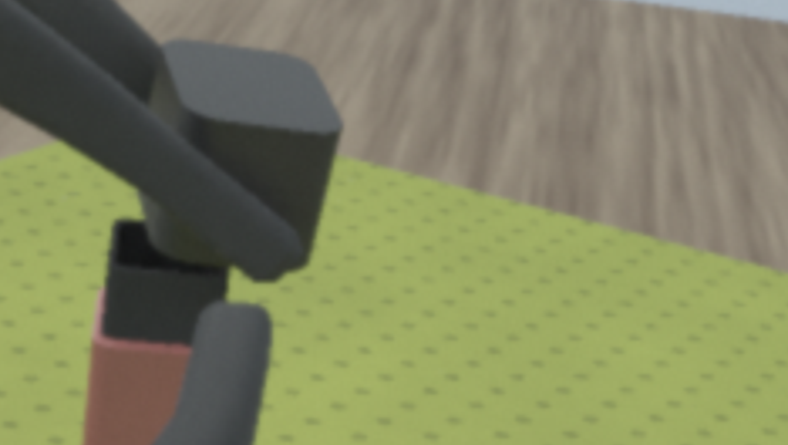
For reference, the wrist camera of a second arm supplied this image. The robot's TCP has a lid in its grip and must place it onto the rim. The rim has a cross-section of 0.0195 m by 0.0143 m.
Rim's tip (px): x=169, y=247
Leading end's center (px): x=219, y=222
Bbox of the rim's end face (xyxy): [105, 216, 230, 280]
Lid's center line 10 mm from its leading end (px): x=237, y=145
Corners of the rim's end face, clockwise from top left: x=113, y=216, x=229, y=227, x=230, y=280, x=105, y=268
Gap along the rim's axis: 4.2 mm
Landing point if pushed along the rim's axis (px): x=216, y=255
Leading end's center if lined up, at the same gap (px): x=173, y=214
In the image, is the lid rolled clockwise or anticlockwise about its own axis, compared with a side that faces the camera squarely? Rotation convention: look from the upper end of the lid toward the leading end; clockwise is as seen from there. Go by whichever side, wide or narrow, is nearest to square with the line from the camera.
Anticlockwise
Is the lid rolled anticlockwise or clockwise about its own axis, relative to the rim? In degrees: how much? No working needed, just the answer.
Anticlockwise, 10 degrees
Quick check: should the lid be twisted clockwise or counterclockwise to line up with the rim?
clockwise
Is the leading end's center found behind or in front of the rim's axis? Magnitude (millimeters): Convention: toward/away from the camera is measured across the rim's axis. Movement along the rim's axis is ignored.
In front, 1.3 mm
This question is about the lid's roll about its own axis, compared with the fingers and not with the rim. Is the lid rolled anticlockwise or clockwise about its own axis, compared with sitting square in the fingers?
Anticlockwise
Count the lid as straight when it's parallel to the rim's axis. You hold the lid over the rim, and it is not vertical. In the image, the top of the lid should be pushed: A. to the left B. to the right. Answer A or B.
A
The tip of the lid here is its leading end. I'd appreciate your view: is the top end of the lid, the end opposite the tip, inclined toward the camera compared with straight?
Yes
